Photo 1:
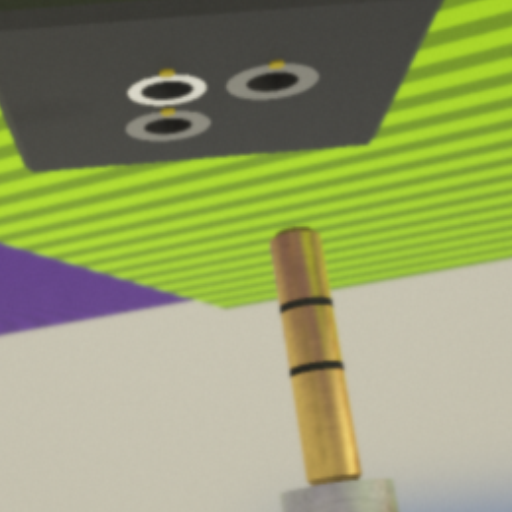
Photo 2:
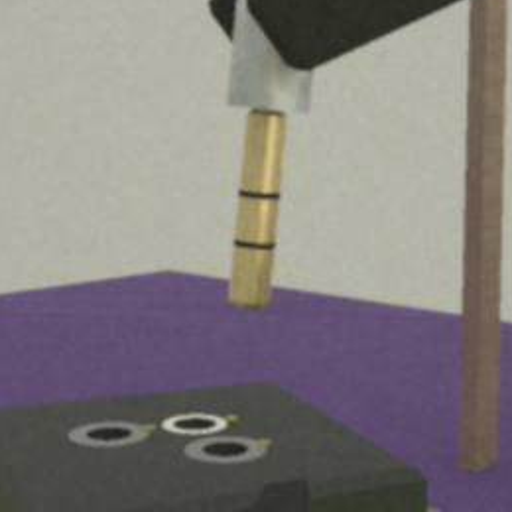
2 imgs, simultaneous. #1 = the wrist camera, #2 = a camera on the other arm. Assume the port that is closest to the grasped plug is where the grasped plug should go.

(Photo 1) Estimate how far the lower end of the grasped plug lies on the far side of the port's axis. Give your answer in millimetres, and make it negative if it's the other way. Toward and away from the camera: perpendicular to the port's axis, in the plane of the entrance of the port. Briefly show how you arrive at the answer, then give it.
Photo 1: tip at (293, 231), port at (272, 81)
Photo 2: tip at (248, 305), port at (225, 449)
Let g be the gap along the axis, d the offset away from photo 1's camera, and s the offset to the right in photo 1
s ≈ 0.3 mm
In photo 1 it looks 18.6 mm out along the axis: 0.93 g + 0.36 d = 18.6
In photo 2 it looks 2.6 mm across the axis (right is positive): -0.88 d + 0.48 s = 2.6
Solving: g = 21.1 mm, d = -2.8 mm
Answer: -2.8
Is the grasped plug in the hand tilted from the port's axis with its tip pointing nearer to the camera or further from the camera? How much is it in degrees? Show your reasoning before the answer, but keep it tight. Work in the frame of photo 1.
If it were straight, the grasped plug would be seen about 76° from end-on
It's seen about 74° from end-on
Its rear end leans 76 - 74 = 2° nearer to the camera, so its tip points further from the camera
Answer: Further, 2 degrees
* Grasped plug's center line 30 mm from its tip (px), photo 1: (336, 487)
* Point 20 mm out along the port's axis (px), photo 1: (290, 229)
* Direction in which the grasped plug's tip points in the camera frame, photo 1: [-0.12, -0.91, 0.39]
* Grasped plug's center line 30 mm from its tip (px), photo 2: (267, 109)
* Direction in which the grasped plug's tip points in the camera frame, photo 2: [-0.09, 0.99, -0.06]
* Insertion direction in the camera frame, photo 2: [-0.03, 1.00, -0.06]
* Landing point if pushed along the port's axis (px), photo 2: (243, 447)
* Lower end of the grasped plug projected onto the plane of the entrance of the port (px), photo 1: (274, 73)
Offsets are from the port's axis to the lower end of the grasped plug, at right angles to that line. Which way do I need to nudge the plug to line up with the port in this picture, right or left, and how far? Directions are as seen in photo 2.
Left, 2.6 mm
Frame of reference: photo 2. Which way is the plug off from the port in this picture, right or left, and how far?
Right, 2.6 mm
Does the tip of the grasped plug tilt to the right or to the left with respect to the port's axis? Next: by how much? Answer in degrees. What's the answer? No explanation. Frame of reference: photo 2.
Left, 4 degrees
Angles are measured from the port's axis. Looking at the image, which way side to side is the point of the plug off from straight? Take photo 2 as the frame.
Left
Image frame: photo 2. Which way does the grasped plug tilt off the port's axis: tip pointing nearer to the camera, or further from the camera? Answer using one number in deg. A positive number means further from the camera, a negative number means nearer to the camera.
1
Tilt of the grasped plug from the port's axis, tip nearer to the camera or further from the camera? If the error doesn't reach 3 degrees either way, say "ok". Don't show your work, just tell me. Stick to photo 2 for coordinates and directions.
ok
